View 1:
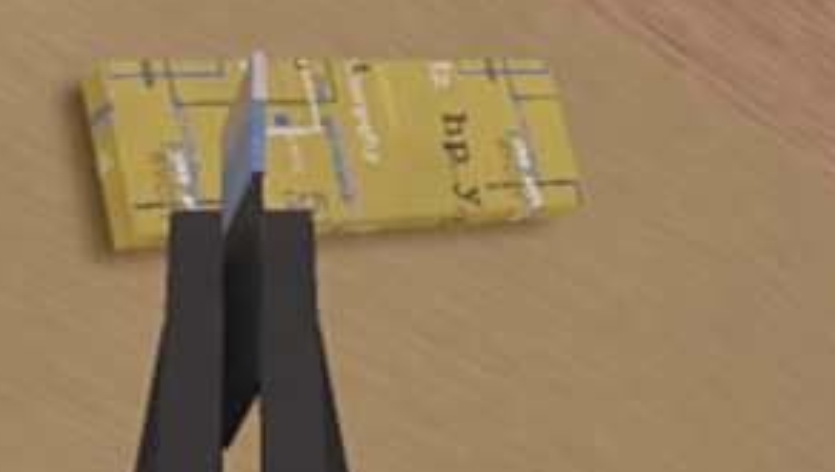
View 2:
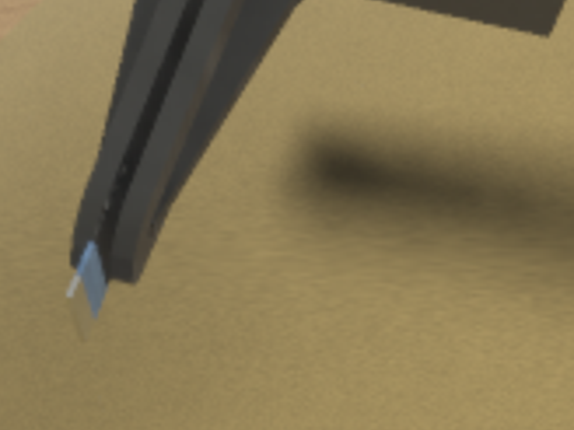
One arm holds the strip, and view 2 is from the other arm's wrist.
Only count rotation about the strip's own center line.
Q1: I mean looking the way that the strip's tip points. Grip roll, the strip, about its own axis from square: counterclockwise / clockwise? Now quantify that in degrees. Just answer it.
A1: Clockwise, 14°
